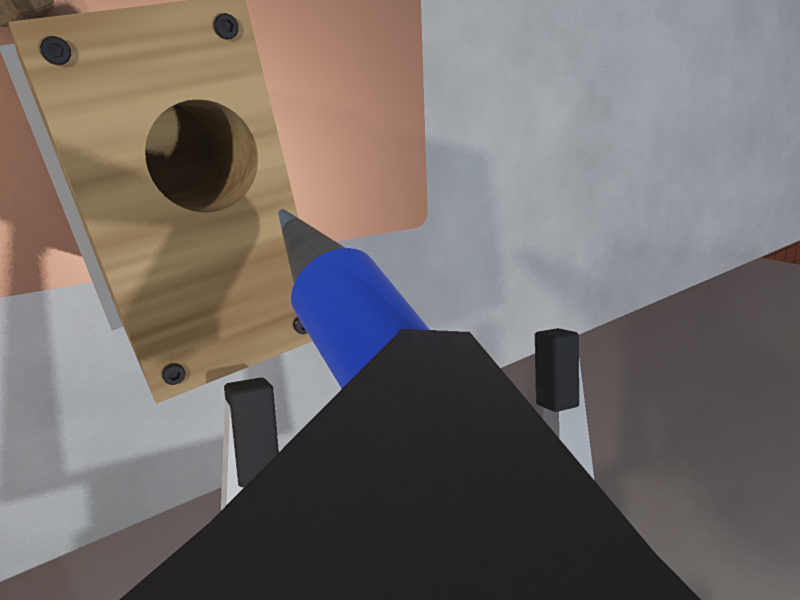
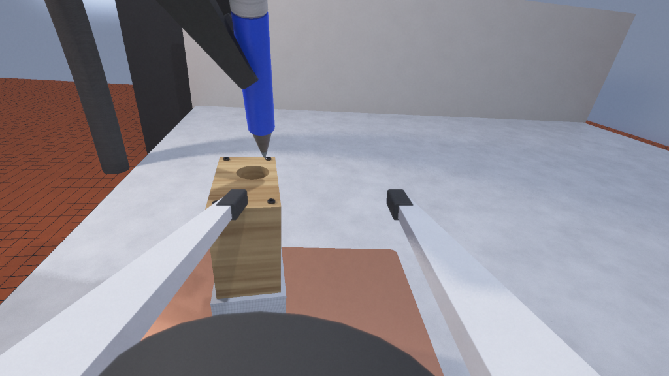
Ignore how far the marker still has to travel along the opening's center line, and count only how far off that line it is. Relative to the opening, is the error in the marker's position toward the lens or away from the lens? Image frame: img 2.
Toward the lens
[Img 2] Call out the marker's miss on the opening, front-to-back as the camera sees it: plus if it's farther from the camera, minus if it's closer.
-12 mm
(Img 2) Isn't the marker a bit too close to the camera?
Yes
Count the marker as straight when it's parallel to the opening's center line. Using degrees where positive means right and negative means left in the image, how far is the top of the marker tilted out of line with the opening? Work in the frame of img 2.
-3.6°
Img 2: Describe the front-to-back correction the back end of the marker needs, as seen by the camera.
Leaning away from the camera
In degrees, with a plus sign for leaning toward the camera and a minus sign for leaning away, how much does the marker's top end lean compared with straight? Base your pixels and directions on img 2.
+22.5°
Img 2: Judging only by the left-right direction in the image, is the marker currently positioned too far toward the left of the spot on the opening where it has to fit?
No
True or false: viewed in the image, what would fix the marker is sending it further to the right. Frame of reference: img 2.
False
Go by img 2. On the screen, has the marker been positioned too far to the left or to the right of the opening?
It has been positioned too far to the right.
